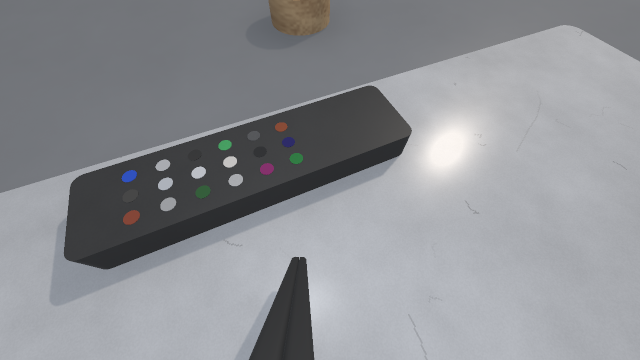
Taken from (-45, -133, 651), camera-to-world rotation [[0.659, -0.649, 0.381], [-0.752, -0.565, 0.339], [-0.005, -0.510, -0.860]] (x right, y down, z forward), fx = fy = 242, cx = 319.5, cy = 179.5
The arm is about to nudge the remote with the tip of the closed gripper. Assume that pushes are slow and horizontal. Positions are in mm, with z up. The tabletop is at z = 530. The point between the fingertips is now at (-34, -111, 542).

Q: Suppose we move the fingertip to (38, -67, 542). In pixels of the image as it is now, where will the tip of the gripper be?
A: (329, 121)

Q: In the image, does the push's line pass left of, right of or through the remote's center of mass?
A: Right of it

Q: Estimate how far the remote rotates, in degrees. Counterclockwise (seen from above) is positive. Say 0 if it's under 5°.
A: 20
